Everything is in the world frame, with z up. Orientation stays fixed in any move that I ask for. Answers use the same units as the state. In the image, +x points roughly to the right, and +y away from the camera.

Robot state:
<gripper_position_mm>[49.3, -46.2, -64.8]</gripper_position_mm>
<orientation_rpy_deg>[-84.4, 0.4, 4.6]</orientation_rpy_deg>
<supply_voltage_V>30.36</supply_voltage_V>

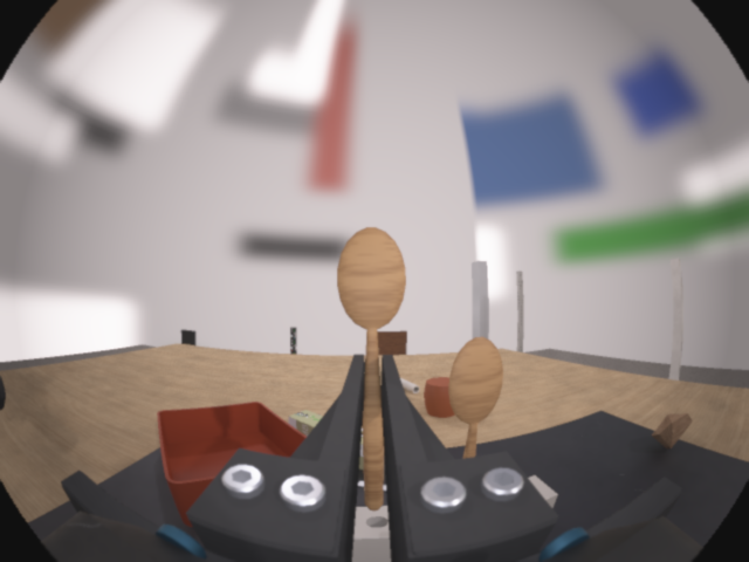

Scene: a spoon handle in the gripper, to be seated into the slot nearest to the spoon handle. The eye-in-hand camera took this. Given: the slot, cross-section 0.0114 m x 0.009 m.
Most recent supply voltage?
30.36 V

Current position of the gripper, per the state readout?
[49.3, -46.2, -64.8]
